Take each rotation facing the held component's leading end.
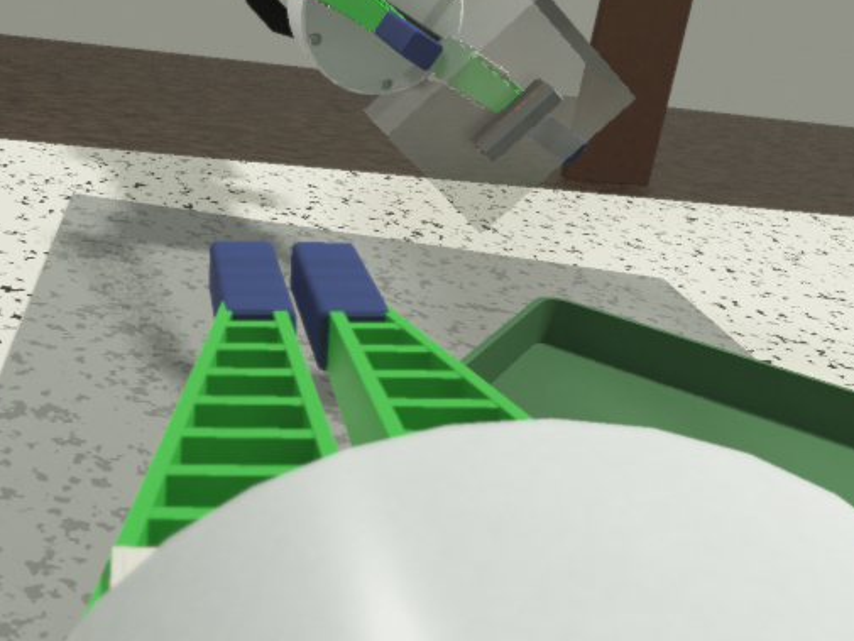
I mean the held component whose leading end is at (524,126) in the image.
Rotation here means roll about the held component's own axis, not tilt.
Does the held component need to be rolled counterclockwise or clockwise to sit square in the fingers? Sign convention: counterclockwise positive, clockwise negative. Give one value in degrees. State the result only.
13
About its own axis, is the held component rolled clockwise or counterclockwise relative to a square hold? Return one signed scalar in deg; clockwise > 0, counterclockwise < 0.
13
